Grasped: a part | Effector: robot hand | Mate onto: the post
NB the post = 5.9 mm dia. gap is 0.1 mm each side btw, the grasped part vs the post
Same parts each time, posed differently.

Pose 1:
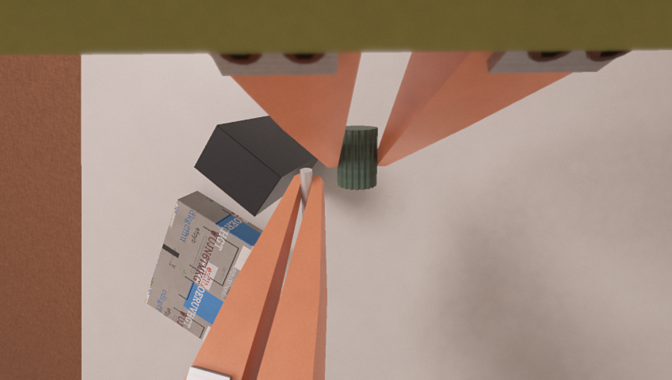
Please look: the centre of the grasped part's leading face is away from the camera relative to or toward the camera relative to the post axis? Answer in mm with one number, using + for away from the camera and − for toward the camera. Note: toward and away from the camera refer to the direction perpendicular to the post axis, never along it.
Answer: -20.0
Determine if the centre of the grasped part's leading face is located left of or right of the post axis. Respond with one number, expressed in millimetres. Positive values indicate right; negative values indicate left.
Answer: 22.4
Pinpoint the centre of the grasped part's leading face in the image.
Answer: [357, 184]
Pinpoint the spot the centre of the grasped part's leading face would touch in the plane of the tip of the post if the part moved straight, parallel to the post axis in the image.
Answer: [356, 187]
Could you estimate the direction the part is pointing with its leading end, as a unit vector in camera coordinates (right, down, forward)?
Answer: [0.02, 0.96, 0.30]
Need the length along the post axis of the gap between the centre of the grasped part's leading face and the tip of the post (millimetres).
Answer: 1.3

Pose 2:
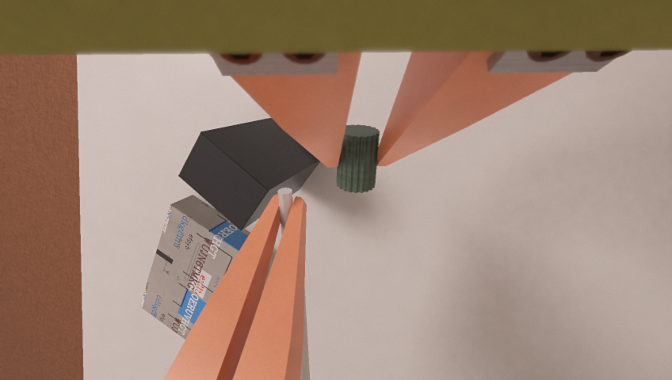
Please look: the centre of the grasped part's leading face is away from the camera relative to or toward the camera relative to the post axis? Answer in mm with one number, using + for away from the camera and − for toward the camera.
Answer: 1.6
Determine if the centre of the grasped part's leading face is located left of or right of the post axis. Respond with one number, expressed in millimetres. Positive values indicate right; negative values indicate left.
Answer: 29.6
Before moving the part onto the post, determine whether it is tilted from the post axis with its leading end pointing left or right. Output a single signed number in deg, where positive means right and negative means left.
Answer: -1
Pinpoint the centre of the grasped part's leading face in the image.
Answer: [355, 184]
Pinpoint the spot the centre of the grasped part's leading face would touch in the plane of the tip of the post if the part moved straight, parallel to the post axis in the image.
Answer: [355, 187]
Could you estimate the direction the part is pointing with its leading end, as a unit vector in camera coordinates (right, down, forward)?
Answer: [-0.02, 0.89, 0.46]
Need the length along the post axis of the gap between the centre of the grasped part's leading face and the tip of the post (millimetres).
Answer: 1.4
